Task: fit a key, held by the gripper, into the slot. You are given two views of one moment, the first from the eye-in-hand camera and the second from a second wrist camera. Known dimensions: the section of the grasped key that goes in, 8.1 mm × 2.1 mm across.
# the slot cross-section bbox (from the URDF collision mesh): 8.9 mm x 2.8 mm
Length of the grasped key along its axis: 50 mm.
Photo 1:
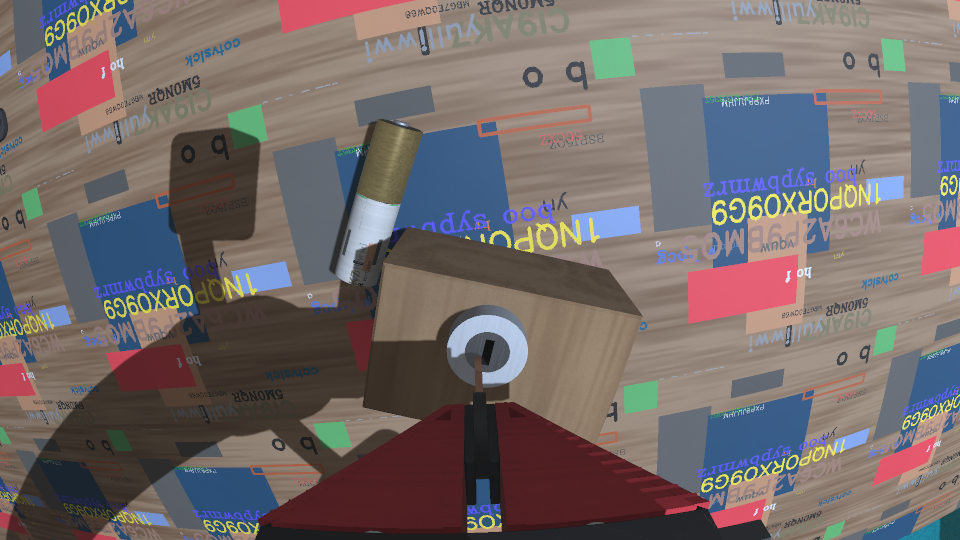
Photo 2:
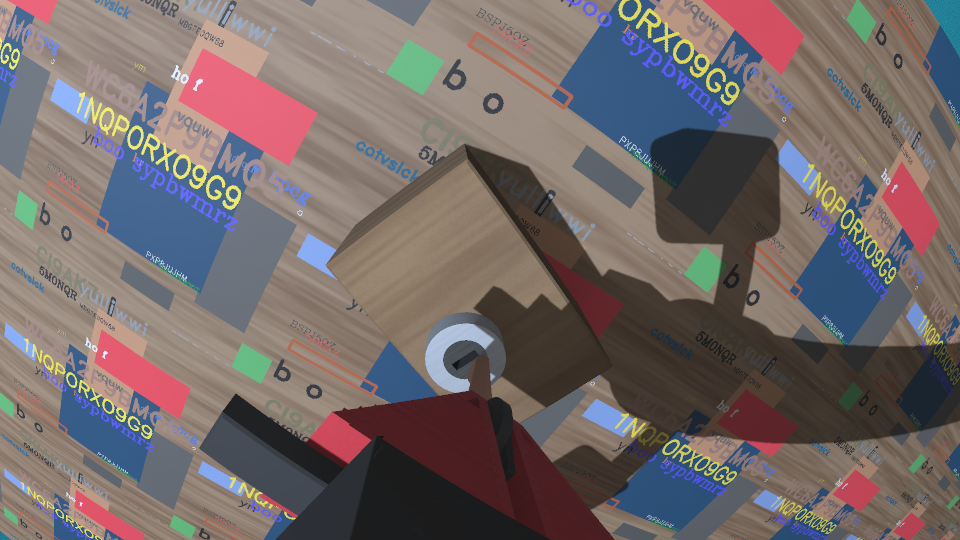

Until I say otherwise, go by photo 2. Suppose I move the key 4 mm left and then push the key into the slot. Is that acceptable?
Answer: No. Twist the key 14 degrees clockwise, as seen from its tail end. Then make that move, and slide it straight in.
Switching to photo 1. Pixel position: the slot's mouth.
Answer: (487,352)
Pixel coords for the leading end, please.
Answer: (478,359)
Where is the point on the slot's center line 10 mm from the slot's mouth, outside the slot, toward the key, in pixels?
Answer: (487,367)
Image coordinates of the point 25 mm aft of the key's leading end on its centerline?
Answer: (479,402)
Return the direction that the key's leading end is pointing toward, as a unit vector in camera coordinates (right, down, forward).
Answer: [0.00, -0.32, 0.95]
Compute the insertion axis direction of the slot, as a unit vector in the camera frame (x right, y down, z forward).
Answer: [0.04, -0.32, 0.95]
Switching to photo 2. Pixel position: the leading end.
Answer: (477,360)
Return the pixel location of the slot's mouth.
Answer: (465,360)
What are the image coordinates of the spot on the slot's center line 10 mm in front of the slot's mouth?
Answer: (466,376)
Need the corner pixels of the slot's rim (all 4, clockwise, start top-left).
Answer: (451,364), (474,349), (479,355), (456,370)
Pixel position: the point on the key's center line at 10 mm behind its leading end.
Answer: (478,376)
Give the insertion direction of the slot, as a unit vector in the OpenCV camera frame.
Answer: [-0.02, -0.35, 0.94]
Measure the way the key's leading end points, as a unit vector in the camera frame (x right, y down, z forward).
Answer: [0.00, -0.32, 0.95]
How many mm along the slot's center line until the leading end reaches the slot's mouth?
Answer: 0 mm
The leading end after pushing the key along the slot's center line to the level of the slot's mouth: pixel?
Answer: (477,360)
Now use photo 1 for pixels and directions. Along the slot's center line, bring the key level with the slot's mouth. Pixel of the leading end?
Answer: (478,359)
